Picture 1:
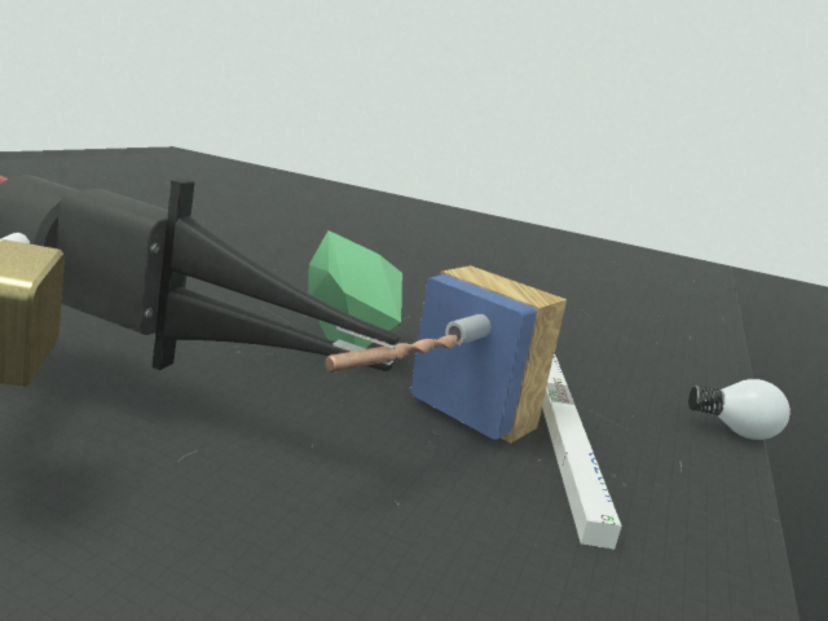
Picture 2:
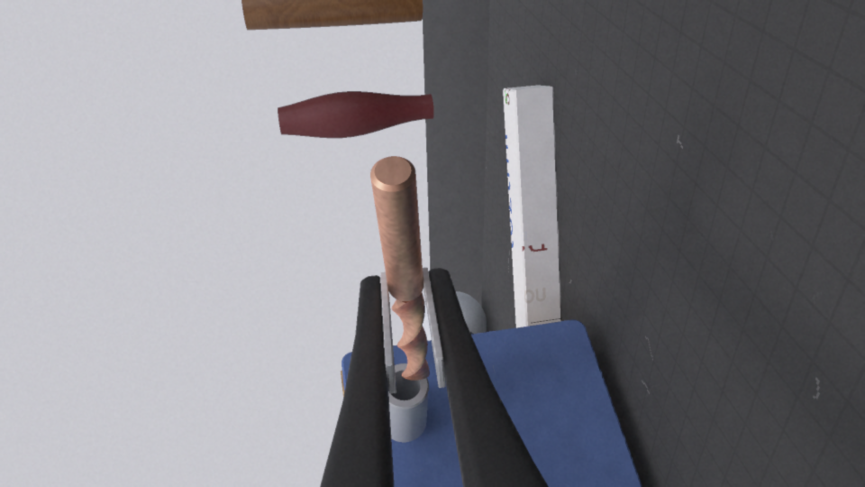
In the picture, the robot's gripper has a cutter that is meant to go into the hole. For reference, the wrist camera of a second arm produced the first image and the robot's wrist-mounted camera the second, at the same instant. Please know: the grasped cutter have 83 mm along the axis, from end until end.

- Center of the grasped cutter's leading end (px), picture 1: [453, 341]
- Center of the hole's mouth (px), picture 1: [454, 333]
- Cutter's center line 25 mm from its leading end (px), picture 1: [421, 347]
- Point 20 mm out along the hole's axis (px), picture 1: [430, 341]
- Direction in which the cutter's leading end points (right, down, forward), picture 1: [0.69, -0.08, 0.72]
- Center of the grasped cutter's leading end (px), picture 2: [415, 374]
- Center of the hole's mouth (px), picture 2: [404, 385]
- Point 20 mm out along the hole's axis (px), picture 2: [404, 348]
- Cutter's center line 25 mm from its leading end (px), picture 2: [411, 331]
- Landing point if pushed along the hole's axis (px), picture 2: [415, 377]
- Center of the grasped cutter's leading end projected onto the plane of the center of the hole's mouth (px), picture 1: [456, 340]

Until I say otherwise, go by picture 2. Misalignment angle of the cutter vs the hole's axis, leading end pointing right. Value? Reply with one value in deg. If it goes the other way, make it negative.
3

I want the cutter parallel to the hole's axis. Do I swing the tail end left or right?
Right

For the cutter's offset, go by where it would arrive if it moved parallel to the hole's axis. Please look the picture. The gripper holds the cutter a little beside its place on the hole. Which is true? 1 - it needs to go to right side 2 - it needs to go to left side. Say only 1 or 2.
2

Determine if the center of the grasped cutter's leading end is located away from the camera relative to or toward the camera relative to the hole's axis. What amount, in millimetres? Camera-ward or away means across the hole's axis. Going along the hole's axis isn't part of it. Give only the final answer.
2 mm away

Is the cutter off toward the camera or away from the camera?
away from the camera

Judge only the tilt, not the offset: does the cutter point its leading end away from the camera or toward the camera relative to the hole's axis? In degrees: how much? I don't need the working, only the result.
3° away

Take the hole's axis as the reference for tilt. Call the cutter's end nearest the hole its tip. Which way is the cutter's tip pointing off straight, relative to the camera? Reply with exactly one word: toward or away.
away
